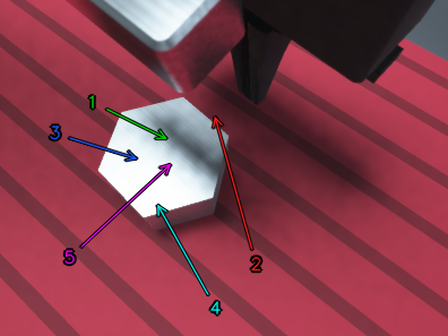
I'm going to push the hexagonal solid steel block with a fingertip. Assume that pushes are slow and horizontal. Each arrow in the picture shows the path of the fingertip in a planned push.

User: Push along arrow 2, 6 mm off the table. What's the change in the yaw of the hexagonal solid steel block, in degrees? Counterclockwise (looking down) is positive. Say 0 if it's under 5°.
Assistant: 24
